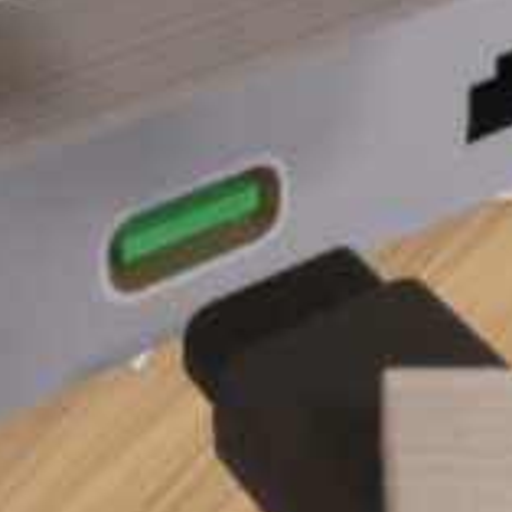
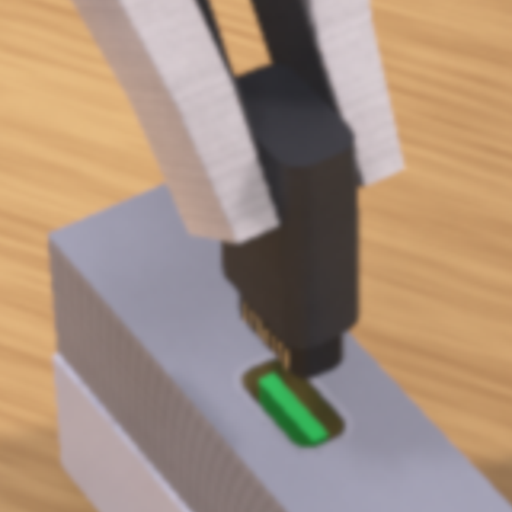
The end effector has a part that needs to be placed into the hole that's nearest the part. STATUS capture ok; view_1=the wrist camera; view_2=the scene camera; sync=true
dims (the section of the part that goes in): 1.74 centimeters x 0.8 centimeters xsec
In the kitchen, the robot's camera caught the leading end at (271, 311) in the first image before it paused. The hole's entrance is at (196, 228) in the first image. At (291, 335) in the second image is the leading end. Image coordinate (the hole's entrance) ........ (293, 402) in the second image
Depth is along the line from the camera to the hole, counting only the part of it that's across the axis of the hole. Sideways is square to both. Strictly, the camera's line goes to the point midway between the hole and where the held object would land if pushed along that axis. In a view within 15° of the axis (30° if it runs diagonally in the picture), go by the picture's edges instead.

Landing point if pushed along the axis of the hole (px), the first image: (195, 228)
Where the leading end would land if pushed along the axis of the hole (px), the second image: (292, 402)
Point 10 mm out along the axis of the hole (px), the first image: (255, 292)
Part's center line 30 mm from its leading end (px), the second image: (287, 167)
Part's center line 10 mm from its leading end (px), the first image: (337, 384)
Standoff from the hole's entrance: 12.6 mm
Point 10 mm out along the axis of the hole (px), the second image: (291, 350)
